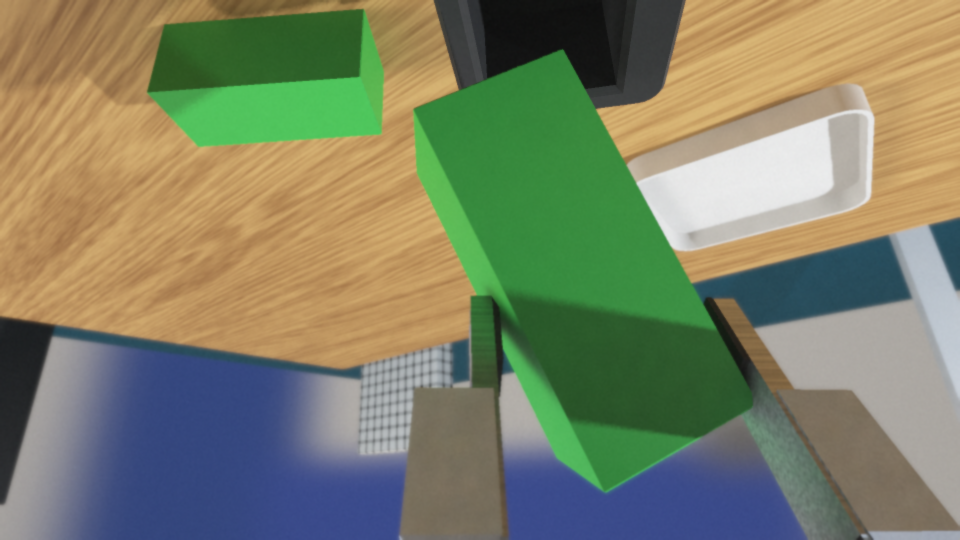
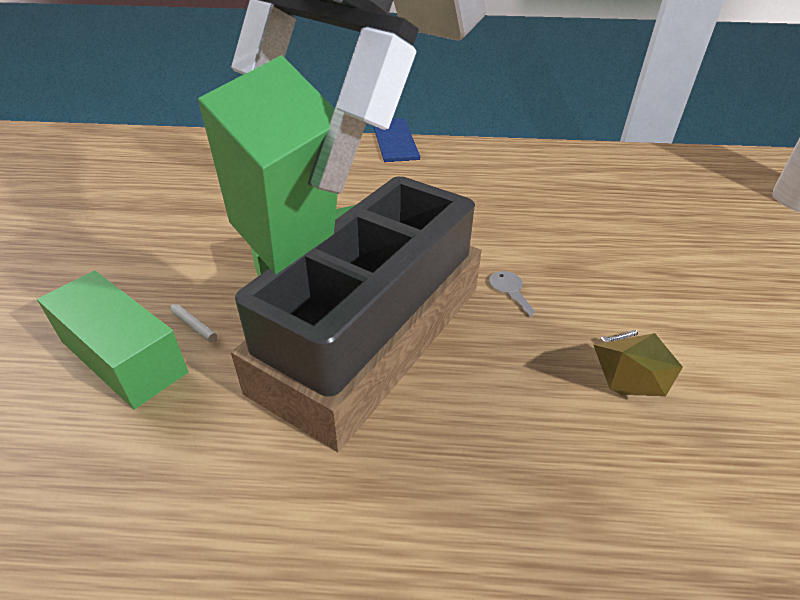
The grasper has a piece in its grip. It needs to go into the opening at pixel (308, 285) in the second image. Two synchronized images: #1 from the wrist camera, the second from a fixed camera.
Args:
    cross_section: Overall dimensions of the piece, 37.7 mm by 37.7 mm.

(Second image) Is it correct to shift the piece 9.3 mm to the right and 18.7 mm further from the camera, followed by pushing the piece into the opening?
No. That move goes the wrong way. Swing the piece's tail end 3 degrees to the left and 27 degrees further from the camera, pivoting on its tip. Roll it 12 degrees anticlockwise, as seen from its tail end. Shift the piece 9.3 mm to the right and 18.7 mm nearer to the camera. Then push it straight in.
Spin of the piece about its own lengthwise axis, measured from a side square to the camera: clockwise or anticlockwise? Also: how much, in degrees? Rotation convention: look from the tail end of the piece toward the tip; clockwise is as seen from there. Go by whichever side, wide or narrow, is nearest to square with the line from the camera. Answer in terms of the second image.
34 degrees anticlockwise
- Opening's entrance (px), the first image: (549, 50)
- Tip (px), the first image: (480, 116)
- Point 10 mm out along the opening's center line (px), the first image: (553, 77)
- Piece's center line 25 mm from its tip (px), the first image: (524, 200)
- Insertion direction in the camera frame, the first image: [-0.04, -0.93, 0.38]
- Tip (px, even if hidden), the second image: (282, 228)
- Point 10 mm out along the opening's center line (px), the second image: (306, 270)
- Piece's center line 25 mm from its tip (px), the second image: (280, 202)
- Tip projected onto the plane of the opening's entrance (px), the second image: (288, 266)
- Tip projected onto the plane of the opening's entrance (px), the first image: (477, 44)
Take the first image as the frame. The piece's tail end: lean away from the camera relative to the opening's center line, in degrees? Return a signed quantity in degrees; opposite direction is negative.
17
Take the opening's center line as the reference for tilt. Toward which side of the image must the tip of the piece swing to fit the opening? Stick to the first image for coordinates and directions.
Right
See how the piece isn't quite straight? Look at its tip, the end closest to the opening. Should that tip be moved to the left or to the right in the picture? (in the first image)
Right
